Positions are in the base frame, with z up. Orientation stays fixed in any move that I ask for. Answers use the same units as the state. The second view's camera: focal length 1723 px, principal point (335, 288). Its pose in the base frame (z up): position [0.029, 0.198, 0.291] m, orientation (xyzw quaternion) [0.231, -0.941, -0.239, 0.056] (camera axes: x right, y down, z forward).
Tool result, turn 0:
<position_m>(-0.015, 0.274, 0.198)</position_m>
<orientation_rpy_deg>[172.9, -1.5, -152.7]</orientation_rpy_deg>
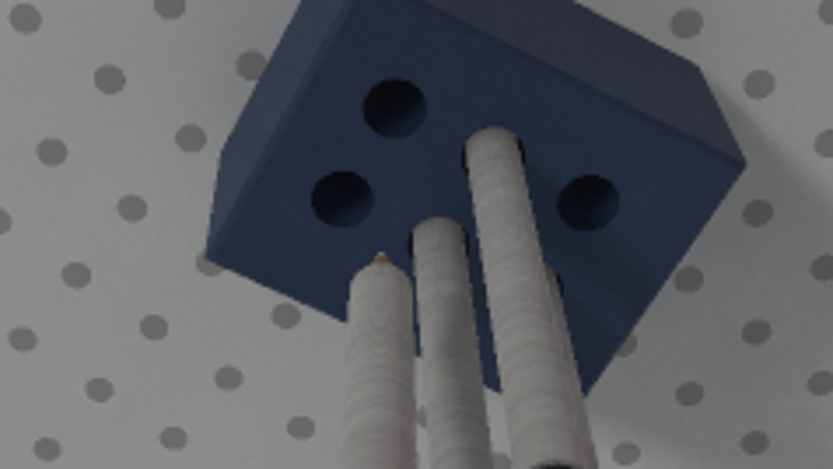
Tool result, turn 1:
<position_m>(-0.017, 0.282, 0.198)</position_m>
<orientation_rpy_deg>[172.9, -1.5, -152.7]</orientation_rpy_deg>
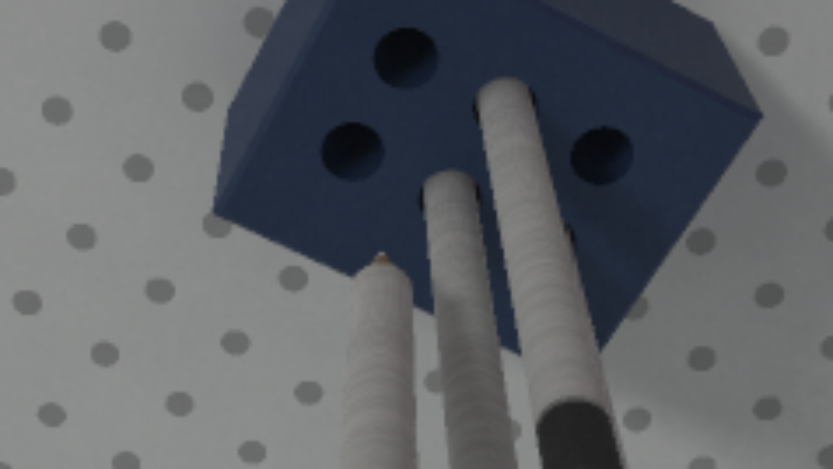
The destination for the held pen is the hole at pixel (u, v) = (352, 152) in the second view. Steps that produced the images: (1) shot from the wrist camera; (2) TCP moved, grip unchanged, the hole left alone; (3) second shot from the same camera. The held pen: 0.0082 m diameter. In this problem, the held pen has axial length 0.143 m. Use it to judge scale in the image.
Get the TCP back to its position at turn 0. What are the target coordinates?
(-0.015, 0.274, 0.198)
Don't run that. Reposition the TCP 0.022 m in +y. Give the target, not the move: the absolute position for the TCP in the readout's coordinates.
(-0.017, 0.304, 0.198)
